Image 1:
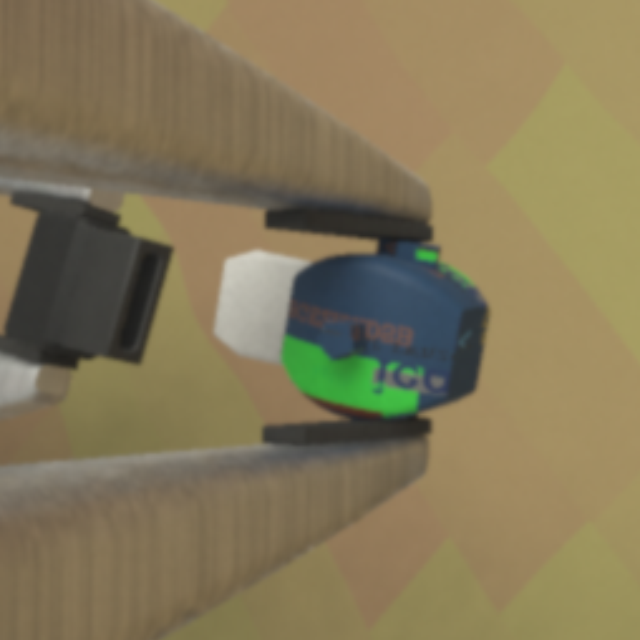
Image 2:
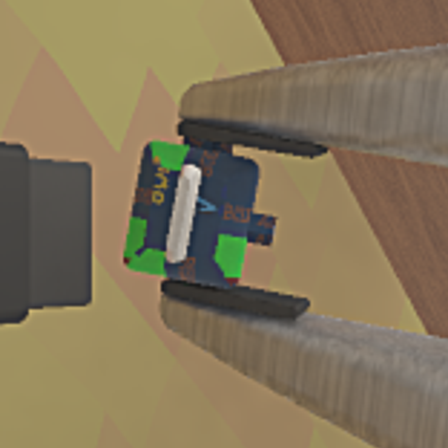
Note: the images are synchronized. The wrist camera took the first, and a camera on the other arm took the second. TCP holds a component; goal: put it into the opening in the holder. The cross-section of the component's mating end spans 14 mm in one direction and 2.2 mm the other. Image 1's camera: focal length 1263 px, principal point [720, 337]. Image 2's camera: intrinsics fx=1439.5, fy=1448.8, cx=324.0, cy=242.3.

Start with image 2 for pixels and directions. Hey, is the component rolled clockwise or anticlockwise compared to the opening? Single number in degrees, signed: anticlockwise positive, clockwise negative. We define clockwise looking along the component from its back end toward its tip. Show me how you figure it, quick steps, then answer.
Across its tip, its midline runs from [171, 249] to [185, 177]
Matched to the opening, that would run from [178, 249] to [178, 176]
So it's rolled about 11° anticlockwise
Final answer: 11
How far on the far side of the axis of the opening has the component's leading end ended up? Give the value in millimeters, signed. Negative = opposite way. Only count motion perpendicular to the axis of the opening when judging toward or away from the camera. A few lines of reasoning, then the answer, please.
Image 2: tip at [178, 213], opening at [73, 234]
Image 1: tip at [222, 297], opening at [140, 301]
Let g be the gap along the axis, d the offset away from image 2's camera, and s the offset downward in image 2
s ≈ -3.0 mm
In image 2 it looks 14.2 mm out along the axis: 0.59 g - 0.81 d - 0.01 s = 14.2
In image 1 it looks 9.3 mm out along the axis: 0.5 g + 0.87 d + 0.01 s = 9.3
Solving: g = 21.7 mm, d = -1.7 mm
Final answer: -1.7
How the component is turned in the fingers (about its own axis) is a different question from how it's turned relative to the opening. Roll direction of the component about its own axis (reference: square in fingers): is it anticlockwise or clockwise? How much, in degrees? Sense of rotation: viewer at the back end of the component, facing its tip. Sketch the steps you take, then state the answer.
Across its tip, its midline runs from [171, 249] to [185, 177]
Square in the fingers, that would run from [174, 249] to [182, 177]
So it's rolled about 4° anticlockwise
Final answer: Anticlockwise, 4°
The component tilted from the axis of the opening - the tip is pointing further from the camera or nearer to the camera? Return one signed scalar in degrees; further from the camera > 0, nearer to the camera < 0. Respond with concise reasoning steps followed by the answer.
Tip at [178, 213]
30 mm back along its center line: [195, 214]
If it were straight, that would be at [280, 216]
The difference has a component of 74.9 px further from the camera
At about 5.5 px/mm, that's 74.9 / 5.5 = 13.6 mm
Its back end leans asin(13.6 / 30) = 27° that way, so its tip points nearer to the camera
Final answer: -27
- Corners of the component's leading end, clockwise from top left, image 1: [225, 259], [232, 259], [220, 334], [213, 335]
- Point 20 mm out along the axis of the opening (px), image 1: [220, 320]
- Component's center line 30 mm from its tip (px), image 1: [436, 345]
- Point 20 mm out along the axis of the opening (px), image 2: [160, 234]
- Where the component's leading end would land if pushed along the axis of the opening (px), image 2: [85, 210]
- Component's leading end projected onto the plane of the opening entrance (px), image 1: [134, 278]
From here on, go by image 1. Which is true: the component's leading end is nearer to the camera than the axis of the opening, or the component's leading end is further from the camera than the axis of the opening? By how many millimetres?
Nearer, 1.7 mm
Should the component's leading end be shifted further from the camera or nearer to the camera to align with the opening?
Further
